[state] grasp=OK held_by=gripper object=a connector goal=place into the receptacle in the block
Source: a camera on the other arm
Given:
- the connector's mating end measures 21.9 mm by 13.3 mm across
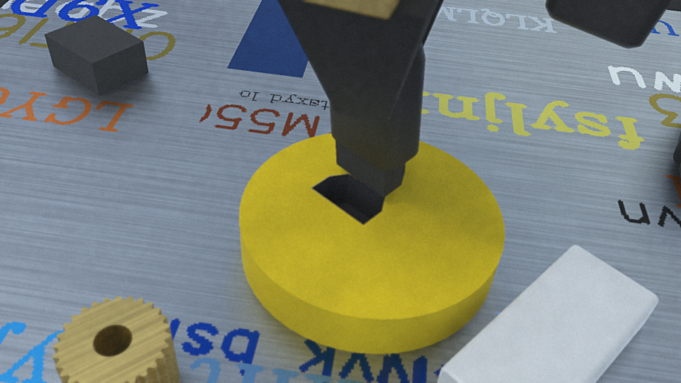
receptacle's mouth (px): (351, 195)
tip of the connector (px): (374, 170)
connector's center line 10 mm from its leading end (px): (374, 148)
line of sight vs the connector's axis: 46°
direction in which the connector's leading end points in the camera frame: [0.03, 0.70, 0.72]
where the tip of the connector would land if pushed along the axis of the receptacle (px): (372, 179)
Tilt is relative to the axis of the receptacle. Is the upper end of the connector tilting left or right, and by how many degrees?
Left, 5 degrees
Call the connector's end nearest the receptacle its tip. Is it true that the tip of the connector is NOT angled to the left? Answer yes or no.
yes
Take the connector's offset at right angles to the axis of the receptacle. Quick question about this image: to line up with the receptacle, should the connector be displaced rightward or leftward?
It should be displaced leftward.
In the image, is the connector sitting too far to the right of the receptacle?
Yes
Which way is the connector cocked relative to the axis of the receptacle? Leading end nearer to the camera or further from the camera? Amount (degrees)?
further, 4°
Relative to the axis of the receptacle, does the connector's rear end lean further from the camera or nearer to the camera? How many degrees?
nearer, 4°
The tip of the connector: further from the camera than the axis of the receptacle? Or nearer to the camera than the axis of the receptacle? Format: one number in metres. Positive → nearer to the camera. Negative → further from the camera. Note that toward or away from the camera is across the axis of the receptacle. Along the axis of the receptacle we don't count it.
-0.0089
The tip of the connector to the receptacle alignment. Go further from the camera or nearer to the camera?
nearer
